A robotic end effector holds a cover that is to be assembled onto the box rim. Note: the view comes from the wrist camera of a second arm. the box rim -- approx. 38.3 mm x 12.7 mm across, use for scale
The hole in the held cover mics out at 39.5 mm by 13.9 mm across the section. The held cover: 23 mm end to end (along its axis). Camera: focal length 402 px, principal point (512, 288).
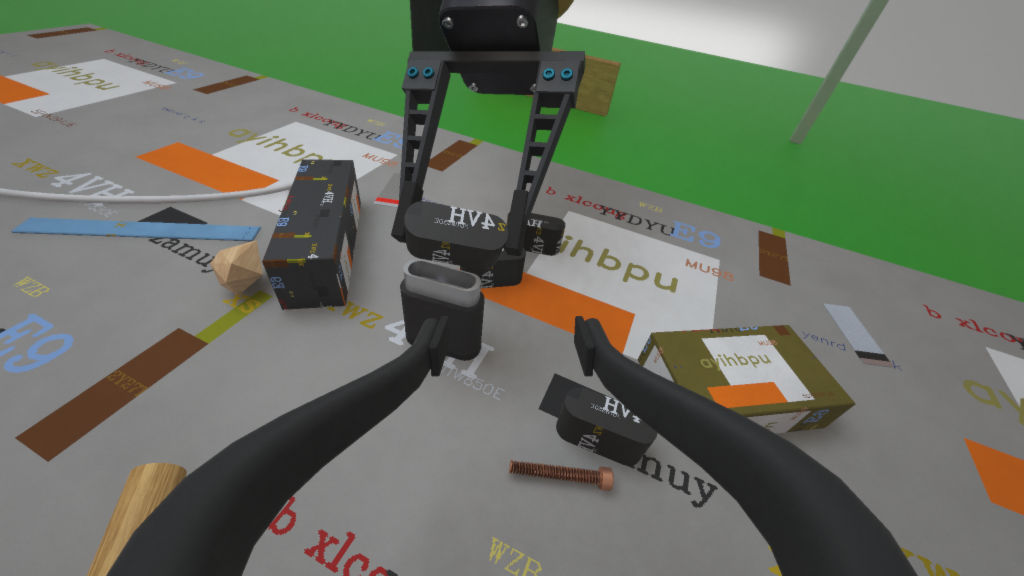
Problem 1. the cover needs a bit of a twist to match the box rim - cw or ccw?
cw
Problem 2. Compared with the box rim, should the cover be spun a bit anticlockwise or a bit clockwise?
clockwise
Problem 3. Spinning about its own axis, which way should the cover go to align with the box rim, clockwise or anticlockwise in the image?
It should go clockwise.
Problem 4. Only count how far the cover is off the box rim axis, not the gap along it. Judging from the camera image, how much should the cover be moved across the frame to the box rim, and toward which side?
5.4 mm toward the left
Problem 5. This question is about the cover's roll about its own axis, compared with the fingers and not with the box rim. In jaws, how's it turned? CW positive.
-6.0°
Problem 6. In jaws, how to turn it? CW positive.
+6.0°
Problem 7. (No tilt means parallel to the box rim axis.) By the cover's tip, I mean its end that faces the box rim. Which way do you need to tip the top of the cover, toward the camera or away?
away
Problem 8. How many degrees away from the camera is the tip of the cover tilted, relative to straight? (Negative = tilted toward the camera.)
28.7°
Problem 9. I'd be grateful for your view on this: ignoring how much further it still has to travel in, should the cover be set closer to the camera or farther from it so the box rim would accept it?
closer
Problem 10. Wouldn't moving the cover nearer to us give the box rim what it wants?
Yes
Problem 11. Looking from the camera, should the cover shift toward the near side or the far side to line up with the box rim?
Near side
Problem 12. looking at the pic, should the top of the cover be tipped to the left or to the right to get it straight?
left
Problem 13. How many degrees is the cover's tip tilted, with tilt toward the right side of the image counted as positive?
-3.6°
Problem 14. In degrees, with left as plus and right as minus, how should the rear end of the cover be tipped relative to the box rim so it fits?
+3.6°
